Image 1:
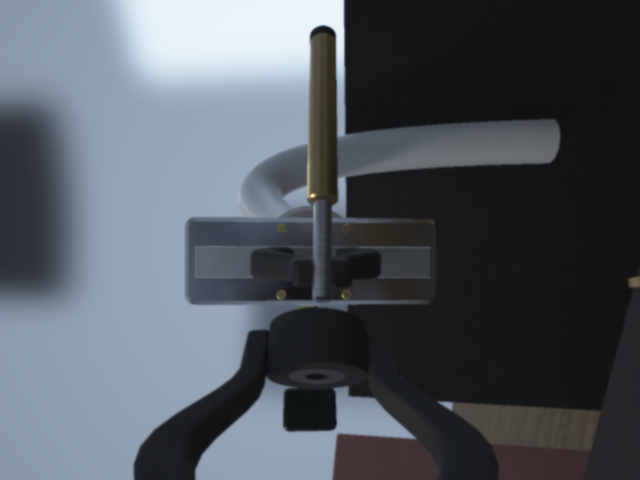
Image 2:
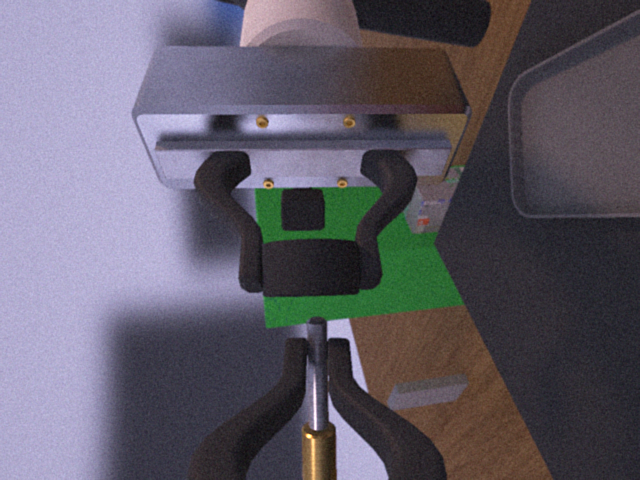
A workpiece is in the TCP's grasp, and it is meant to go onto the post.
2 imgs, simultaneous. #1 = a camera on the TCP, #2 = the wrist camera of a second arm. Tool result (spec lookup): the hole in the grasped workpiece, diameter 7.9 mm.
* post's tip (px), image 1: (322, 301)
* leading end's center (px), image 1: (317, 325)
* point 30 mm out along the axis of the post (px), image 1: (322, 392)
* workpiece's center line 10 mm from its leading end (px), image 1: (317, 354)
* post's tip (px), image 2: (316, 318)
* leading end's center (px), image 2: (311, 295)
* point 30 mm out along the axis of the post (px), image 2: (315, 231)
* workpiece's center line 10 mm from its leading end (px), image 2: (310, 266)
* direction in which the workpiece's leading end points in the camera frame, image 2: [0.03, 0.99, -0.12]
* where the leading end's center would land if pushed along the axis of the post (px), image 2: (311, 319)
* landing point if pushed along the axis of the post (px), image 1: (317, 301)

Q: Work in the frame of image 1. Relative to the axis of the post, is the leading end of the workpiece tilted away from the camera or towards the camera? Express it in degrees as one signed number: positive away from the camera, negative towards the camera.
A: 12

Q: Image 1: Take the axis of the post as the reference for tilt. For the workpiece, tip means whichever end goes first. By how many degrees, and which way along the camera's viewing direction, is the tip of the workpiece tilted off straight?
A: 12° away from the camera

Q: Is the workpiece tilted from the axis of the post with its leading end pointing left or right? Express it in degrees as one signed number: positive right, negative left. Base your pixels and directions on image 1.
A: 0

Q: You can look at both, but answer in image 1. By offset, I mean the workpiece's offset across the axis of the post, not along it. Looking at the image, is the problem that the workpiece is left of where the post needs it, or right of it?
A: It's left of it.
